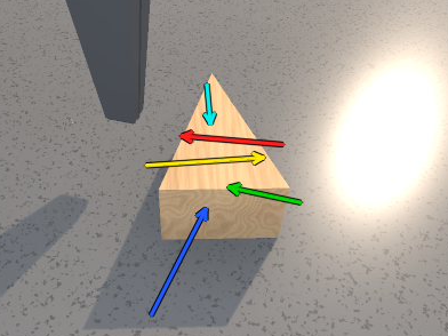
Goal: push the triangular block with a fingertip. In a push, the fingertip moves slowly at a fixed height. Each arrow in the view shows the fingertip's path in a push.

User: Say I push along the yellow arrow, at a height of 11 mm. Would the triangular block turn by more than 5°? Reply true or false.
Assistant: true

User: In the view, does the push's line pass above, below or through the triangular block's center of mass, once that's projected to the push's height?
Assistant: Above it

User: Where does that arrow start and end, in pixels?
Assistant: From [146, 165] to [262, 157]
